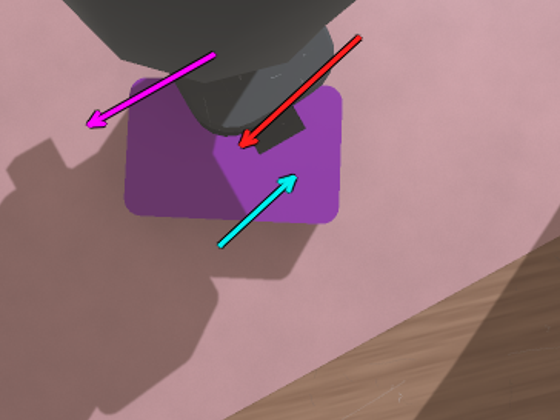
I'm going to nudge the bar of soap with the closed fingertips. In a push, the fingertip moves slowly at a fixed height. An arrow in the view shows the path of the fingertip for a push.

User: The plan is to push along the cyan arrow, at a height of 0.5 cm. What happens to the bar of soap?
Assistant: It slides, and turns counterclockwise by about 30° (seen from above).
